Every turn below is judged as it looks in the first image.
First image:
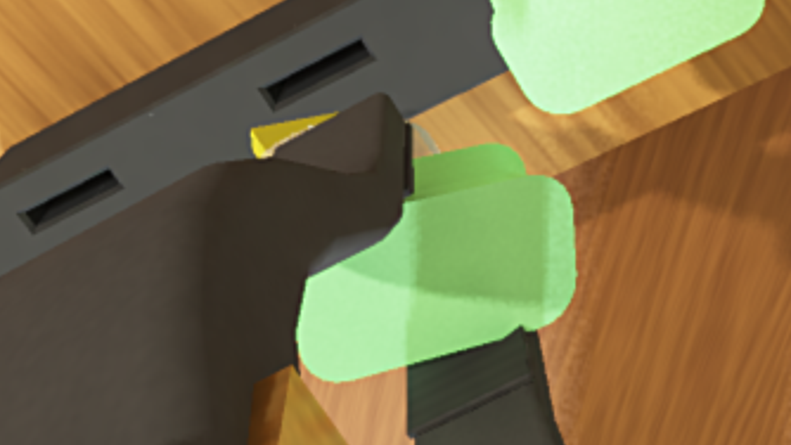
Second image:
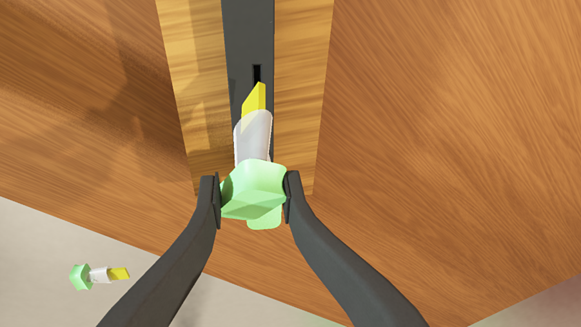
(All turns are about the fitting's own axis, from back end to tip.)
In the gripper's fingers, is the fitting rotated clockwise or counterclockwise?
clockwise
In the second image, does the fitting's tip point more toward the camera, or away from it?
away
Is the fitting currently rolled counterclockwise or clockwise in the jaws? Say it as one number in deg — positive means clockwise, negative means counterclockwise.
26
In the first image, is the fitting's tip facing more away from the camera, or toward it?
away
